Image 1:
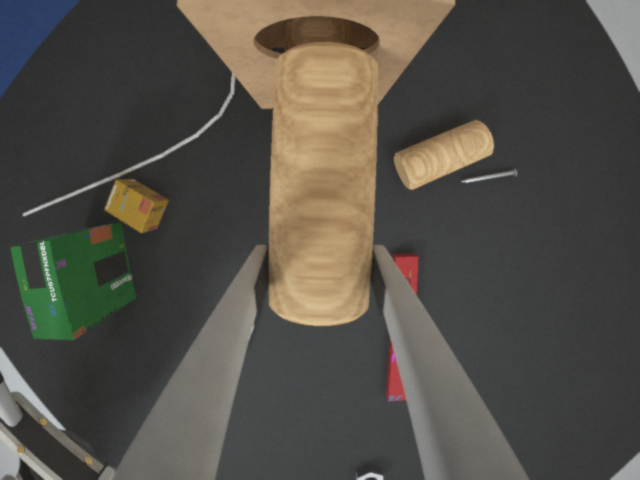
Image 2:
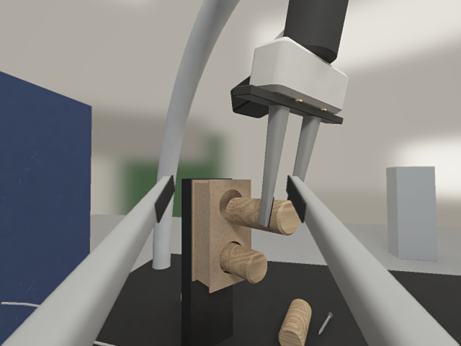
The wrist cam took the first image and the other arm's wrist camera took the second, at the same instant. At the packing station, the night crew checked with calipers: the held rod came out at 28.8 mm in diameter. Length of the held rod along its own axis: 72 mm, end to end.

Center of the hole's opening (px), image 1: (316, 43)
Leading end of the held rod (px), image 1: (327, 59)
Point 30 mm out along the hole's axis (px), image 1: (316, 150)
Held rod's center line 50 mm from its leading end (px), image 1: (321, 233)
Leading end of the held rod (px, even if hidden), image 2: (235, 210)
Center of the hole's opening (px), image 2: (232, 205)
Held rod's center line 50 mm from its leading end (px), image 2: (270, 215)
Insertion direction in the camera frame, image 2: [-0.63, 0.02, 0.78]
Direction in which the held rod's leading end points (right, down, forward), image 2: [-0.60, 0.05, 0.80]
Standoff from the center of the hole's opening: 2.6 mm
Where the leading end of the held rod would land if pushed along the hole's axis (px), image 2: (234, 210)
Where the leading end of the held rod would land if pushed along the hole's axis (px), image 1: (327, 51)
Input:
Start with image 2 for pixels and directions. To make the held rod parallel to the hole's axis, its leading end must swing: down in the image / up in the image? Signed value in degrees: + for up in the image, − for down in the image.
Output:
1
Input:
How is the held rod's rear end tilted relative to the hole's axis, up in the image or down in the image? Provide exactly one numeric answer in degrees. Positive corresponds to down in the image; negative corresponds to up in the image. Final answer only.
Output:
-1
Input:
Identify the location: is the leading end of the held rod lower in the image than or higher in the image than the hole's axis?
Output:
Lower
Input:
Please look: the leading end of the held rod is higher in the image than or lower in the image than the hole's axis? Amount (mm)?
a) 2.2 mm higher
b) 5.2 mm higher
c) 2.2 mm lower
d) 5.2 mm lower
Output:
d
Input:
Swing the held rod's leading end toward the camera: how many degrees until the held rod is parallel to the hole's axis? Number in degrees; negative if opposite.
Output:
2
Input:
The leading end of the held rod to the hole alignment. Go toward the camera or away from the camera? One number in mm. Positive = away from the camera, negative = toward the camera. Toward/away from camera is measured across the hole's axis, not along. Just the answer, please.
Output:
-4.0
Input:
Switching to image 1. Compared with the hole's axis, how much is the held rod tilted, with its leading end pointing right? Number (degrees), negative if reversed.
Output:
2
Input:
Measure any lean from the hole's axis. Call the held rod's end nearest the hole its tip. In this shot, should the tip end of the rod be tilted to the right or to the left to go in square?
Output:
It should be tilted to the left.
